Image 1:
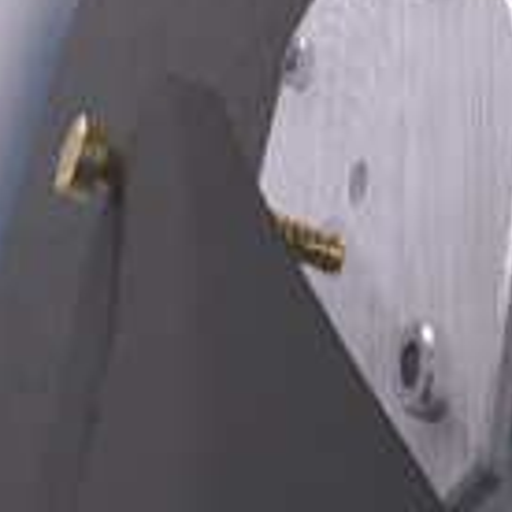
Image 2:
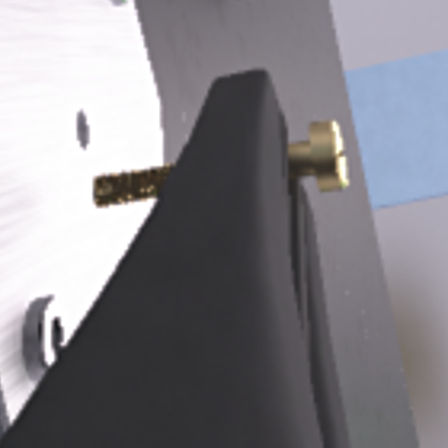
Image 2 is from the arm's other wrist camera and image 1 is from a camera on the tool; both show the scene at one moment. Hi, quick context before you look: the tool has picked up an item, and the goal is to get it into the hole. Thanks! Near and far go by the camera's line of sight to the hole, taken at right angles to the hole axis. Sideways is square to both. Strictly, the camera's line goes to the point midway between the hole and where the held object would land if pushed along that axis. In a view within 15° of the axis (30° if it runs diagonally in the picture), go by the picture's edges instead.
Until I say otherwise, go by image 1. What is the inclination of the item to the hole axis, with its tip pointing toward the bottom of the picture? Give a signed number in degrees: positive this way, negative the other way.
2
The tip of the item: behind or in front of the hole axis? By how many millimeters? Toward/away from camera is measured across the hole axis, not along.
in front, 7.6 mm
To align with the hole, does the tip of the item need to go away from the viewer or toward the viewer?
away
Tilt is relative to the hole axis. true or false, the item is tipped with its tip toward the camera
false
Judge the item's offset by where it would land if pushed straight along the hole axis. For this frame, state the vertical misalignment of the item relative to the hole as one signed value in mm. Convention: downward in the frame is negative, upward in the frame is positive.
-5.8 mm
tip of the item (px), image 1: [337, 257]
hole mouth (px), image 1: [357, 184]
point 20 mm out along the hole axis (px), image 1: [147, 111]
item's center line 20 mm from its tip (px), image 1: [107, 166]
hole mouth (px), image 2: [82, 129]
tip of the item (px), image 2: [96, 191]
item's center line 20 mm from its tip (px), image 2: [305, 158]
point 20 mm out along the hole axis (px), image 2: [265, 89]
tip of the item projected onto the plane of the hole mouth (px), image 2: [59, 199]
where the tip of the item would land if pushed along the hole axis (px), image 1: [380, 272]
